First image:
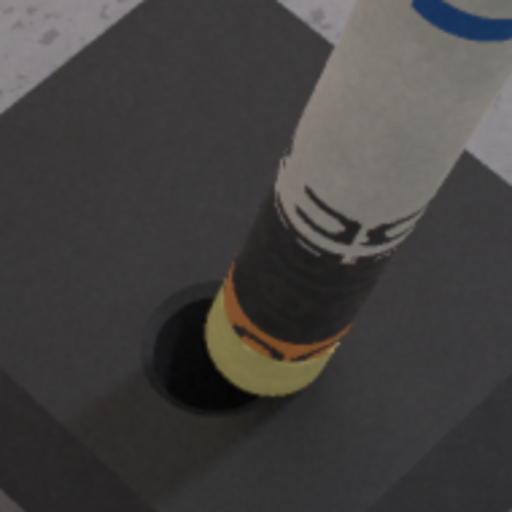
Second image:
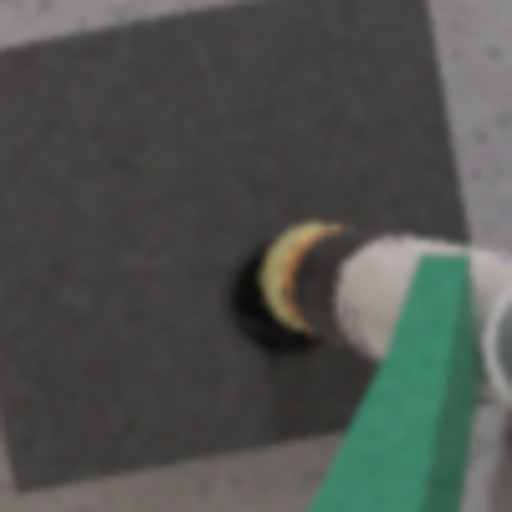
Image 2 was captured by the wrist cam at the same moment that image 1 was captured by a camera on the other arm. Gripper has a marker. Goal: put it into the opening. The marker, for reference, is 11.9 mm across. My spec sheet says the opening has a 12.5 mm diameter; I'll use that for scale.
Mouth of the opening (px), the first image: [217, 347]
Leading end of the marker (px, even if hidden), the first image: [266, 339]
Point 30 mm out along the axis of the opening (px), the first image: [202, 177]
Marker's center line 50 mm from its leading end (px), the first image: [395, 107]
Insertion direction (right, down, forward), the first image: [0.01, 0.49, 0.87]
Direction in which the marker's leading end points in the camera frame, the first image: [-0.20, 0.35, 0.92]
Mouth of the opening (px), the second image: [285, 303]
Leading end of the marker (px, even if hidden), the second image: [314, 276]
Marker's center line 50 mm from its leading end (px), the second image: [440, 310]
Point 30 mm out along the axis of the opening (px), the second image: [277, 354]
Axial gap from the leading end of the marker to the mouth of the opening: 3.1 mm
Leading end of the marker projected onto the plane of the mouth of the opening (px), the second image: [314, 272]
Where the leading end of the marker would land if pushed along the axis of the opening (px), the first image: [267, 354]

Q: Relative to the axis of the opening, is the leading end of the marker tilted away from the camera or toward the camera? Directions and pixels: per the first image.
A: Away

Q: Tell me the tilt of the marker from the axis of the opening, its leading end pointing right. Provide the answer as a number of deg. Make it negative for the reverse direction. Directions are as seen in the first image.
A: -11.6

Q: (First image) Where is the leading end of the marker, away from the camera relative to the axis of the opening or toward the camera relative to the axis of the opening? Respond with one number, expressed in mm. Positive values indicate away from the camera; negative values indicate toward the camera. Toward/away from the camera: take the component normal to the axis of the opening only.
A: -1.1

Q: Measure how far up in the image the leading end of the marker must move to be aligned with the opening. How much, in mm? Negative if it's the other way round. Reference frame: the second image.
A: -3.4

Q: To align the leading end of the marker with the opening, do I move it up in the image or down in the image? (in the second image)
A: Down
